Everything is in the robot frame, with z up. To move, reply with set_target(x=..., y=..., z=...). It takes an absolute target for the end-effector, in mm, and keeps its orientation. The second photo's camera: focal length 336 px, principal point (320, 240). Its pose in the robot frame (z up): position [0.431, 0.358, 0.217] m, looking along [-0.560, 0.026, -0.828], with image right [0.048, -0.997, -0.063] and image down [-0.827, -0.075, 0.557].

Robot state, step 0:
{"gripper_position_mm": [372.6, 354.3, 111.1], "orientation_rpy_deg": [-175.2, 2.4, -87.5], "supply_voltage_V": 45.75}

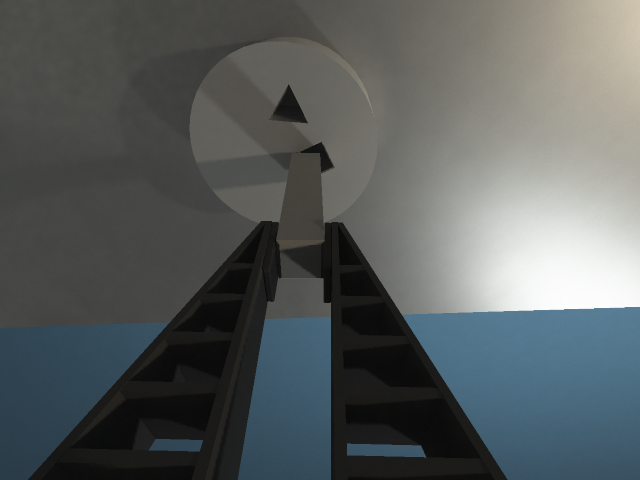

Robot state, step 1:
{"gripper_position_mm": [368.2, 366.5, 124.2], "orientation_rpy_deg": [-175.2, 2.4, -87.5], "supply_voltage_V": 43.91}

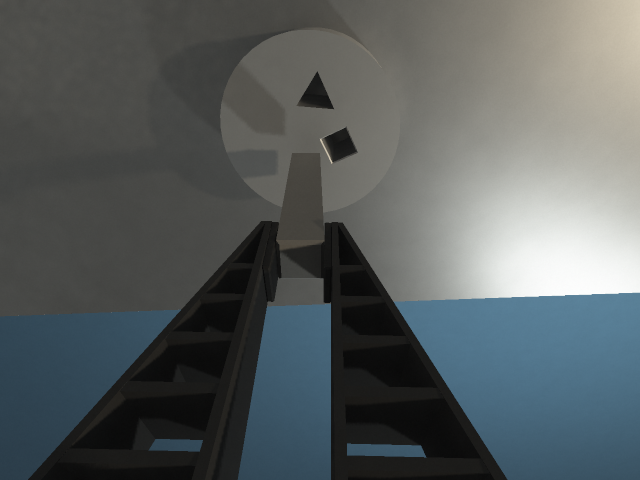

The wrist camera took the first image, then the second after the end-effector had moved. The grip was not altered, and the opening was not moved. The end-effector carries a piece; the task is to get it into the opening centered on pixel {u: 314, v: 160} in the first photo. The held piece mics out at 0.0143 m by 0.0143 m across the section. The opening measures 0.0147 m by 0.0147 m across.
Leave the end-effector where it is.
set_target(x=368.2, y=366.5, z=124.2)

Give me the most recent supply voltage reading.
43.91 V
